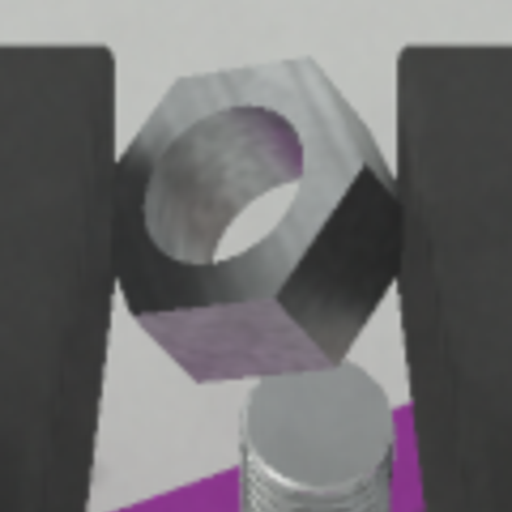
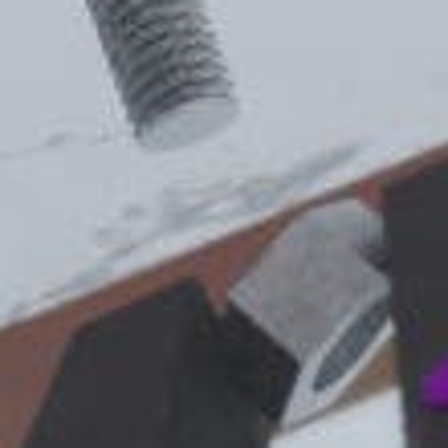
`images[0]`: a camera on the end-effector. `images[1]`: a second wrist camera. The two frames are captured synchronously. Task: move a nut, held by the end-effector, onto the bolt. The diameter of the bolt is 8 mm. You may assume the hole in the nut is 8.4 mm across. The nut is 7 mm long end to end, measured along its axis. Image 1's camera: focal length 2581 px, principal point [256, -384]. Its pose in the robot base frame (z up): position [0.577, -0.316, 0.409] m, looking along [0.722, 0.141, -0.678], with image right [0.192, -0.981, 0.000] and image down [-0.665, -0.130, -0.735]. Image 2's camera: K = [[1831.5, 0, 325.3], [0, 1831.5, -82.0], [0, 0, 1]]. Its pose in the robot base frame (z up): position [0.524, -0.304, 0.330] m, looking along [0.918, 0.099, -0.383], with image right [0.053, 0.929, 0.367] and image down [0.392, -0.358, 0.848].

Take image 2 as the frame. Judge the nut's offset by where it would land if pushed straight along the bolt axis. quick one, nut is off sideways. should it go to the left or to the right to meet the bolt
to the left
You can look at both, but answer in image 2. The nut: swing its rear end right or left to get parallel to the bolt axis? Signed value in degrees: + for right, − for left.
-26.4
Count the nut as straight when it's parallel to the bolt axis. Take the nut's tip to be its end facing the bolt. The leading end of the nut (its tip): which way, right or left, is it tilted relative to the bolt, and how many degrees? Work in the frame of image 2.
Left, 26.4°
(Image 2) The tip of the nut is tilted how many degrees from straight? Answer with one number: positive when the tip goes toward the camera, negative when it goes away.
-5.7°
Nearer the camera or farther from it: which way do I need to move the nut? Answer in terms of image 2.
Nearer the camera.
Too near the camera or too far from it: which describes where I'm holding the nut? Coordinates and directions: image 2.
Too far from it.
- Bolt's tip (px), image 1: [317, 419]
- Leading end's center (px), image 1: [287, 256]
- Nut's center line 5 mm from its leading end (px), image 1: [240, 202]
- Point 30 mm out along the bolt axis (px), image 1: [329, 52]
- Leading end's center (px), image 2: [279, 277]
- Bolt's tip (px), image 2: [191, 128]
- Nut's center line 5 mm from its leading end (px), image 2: [334, 325]
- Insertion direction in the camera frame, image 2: [-0.37, -0.85, 0.38]
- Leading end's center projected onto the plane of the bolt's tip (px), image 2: [220, 124]
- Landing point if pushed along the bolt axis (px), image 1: [285, 384]
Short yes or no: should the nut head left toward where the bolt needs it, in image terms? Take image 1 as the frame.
No
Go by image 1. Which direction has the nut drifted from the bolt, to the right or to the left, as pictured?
It has drifted to the left.
